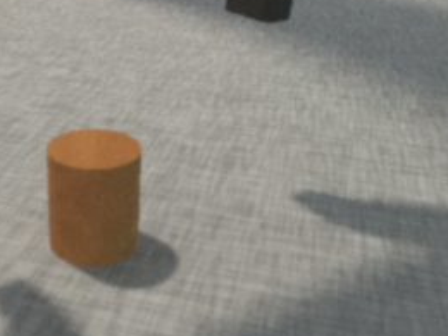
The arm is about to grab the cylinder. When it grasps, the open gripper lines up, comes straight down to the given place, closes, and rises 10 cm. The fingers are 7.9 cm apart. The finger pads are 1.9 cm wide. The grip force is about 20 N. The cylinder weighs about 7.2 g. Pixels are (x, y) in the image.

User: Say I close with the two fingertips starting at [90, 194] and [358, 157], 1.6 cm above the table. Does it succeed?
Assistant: No.
